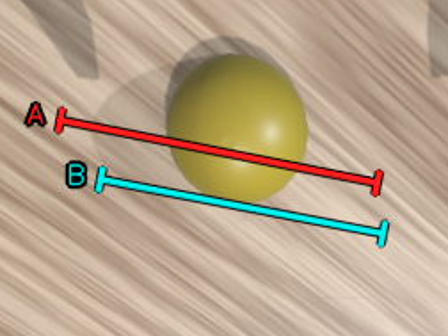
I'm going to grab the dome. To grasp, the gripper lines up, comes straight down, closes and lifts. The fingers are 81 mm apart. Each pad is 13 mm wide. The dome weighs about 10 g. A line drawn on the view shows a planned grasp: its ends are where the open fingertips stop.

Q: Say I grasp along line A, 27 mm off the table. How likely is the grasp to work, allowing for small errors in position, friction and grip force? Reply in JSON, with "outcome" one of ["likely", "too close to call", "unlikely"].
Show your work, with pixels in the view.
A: Open fingertips: (60, 120) and (377, 183)
Way in: clear.
Between the pads: nothing. They close 7 mm short of it.
Answer: {"outcome": "unlikely"}
